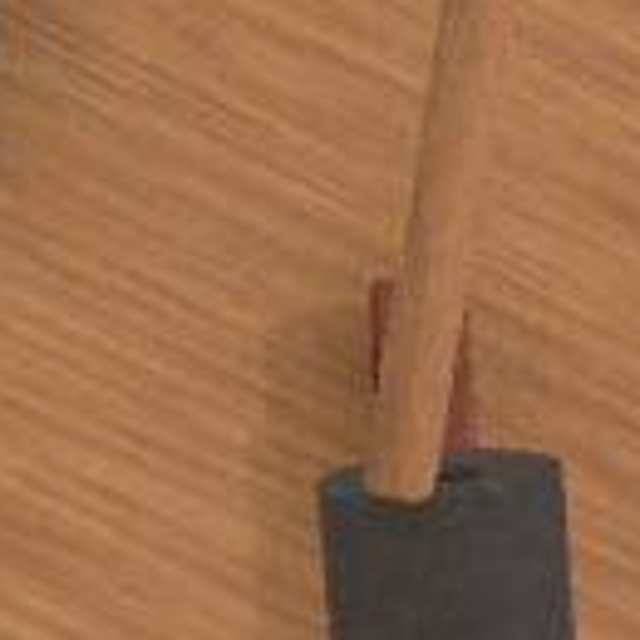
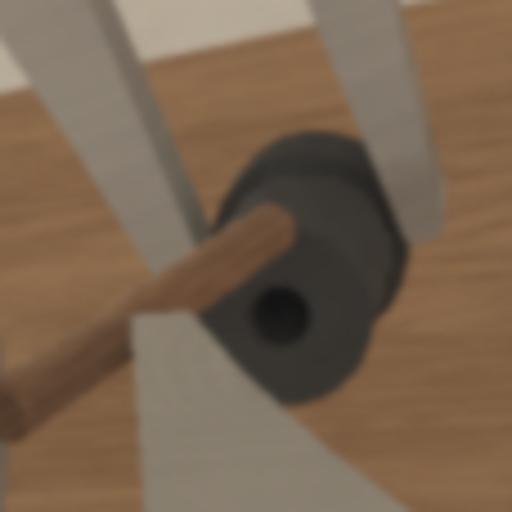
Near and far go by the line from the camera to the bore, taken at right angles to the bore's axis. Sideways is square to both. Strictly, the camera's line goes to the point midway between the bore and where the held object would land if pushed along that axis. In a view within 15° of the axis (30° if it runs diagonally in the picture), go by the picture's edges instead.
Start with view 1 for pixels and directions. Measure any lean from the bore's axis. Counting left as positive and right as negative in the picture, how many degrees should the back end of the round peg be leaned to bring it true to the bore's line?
14°

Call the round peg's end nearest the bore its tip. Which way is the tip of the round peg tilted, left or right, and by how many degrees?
Left, 14 degrees

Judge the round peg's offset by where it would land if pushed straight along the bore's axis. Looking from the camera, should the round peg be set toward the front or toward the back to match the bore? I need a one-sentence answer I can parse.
It should be set toward the back.

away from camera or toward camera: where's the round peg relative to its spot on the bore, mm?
toward camera, 7.1 mm

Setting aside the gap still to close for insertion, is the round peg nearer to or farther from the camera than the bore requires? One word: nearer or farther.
nearer

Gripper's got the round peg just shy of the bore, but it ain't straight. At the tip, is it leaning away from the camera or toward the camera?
Away

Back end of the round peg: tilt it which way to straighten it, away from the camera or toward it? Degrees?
Away from the camera, 4°

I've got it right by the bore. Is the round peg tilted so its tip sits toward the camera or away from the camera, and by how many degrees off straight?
Tip away from the camera, 4°

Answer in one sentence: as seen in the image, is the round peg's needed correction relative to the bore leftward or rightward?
Its needed correction is rightward.
